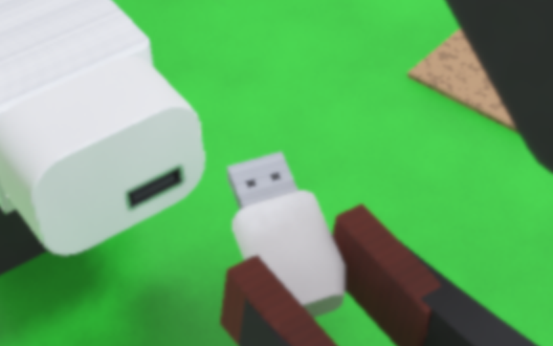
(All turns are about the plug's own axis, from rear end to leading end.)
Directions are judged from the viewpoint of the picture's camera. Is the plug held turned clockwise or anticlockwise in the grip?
anticlockwise
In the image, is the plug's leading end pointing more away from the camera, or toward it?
away
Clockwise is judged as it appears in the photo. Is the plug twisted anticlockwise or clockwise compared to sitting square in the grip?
anticlockwise
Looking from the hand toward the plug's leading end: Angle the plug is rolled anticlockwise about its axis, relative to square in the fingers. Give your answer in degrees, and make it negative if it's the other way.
9
